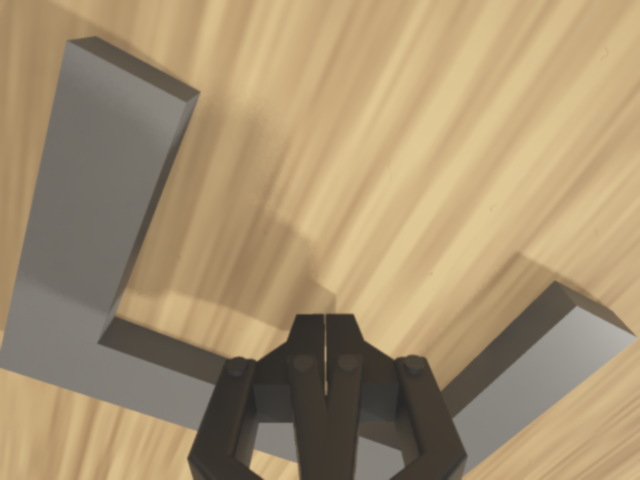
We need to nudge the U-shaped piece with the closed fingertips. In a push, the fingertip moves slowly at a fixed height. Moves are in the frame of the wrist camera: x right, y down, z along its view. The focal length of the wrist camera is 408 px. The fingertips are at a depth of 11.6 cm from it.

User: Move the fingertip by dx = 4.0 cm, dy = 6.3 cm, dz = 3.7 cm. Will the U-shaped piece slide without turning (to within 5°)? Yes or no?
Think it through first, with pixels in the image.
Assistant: The push goes from (325, 332) to (431, 479).
In the image, it goes mostly down.
The center of mass is at (289, 366).
The push's line passes right of the center of mass.
Pushing down, right of the center of mass, turns it clockwise.
Answer: No

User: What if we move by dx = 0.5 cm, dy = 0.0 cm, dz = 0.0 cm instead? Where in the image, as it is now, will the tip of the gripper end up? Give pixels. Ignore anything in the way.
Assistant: (344, 332)
